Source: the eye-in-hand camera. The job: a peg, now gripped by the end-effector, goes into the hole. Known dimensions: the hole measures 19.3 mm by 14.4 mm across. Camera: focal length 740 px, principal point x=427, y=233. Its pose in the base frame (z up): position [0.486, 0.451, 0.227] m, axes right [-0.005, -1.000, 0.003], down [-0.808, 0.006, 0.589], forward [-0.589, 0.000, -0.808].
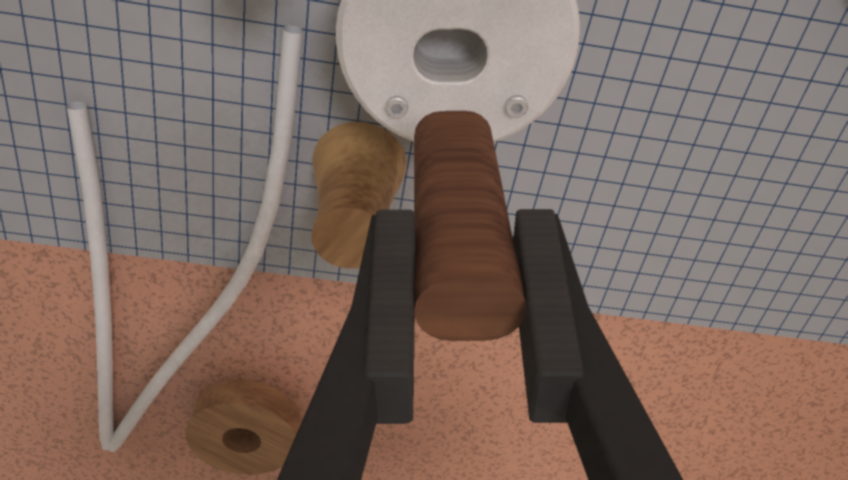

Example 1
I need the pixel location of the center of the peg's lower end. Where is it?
x=452, y=136
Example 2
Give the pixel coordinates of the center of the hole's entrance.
x=450, y=57
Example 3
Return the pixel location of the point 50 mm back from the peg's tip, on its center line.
x=466, y=274
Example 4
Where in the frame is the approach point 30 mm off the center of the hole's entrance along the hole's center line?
x=454, y=110
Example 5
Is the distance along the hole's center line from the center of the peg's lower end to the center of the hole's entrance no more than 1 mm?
No
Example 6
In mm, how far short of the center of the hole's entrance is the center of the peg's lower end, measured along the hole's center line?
39 mm
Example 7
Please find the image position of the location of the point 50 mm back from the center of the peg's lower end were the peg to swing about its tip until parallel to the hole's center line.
x=462, y=284
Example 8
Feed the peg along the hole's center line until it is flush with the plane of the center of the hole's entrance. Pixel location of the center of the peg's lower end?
x=448, y=64
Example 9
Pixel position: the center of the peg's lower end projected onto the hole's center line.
x=455, y=128
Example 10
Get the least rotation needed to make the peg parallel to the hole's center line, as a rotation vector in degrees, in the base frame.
[-1, -2, 0]
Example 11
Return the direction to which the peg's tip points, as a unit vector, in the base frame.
[-0.04, 0.01, -1.00]
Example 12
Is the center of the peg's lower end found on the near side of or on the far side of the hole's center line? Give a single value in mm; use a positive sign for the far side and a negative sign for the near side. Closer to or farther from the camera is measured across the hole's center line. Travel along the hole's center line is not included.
2
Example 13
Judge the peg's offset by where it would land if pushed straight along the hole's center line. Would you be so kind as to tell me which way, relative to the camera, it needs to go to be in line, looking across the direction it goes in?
Toward the camera
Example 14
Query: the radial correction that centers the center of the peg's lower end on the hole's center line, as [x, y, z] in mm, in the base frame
[2.0, -0.6, 0.0]
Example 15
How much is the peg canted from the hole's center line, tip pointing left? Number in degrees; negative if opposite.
1
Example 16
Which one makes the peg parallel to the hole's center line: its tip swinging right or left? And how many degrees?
Right, 1 degree
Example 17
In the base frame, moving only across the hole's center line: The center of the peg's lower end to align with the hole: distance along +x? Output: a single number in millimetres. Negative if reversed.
2
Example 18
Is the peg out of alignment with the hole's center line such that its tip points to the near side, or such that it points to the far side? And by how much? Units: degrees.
Far side, 2 degrees
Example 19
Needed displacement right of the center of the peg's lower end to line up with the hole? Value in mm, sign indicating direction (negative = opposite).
1
